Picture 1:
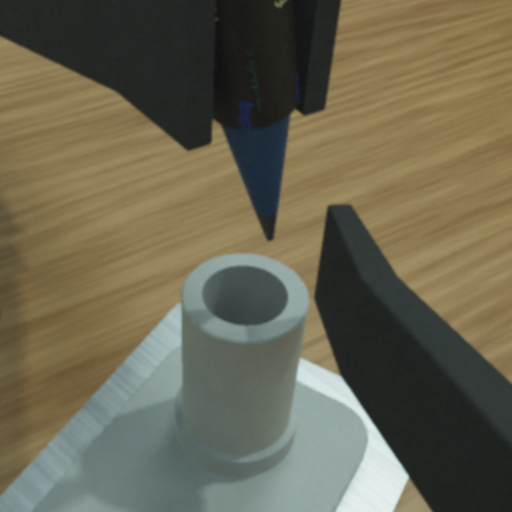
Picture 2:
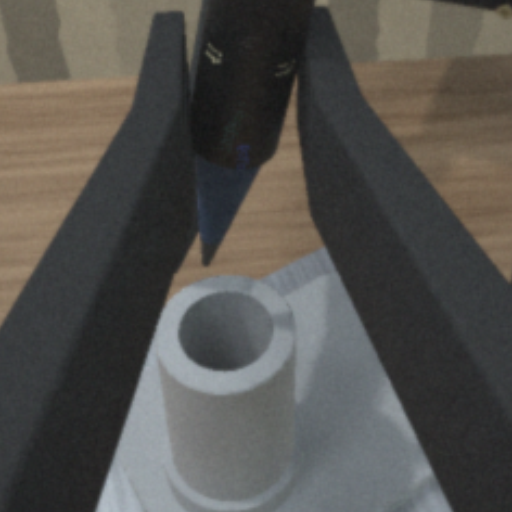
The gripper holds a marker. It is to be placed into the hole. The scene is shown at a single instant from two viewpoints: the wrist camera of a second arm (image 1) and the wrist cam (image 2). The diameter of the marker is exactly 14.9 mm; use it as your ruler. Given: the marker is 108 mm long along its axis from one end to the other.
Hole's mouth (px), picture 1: [244, 294]
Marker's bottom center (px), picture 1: [269, 238]
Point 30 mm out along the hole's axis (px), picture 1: [253, 177]
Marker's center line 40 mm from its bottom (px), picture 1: [247, 54]
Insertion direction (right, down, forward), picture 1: [0.00, 0.73, 0.68]
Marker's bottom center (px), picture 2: [206, 263]
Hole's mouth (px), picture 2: [225, 329]
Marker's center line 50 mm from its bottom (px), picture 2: [252, 43]
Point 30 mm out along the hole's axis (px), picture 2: [219, 222]
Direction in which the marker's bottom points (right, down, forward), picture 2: [-0.19, 0.77, 0.61]
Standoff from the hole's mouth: 16.3 mm
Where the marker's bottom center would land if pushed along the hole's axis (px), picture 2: [210, 318]
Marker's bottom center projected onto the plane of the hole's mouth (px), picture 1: [263, 297]

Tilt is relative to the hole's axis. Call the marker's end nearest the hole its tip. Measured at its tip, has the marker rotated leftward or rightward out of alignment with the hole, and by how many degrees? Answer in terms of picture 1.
Rightward, 9°

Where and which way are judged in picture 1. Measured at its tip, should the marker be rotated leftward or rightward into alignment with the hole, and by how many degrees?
Leftward, 9°

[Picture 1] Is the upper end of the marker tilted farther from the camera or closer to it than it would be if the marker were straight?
closer

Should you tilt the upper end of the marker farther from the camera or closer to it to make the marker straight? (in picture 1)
farther

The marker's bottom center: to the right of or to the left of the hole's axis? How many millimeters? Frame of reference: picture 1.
Right, 4.0 mm

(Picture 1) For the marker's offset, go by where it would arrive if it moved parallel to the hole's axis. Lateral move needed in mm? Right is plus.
-4.0 mm

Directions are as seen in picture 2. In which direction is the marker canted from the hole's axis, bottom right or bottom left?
Left

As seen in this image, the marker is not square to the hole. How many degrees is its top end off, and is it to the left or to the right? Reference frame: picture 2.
11 degrees, to the right
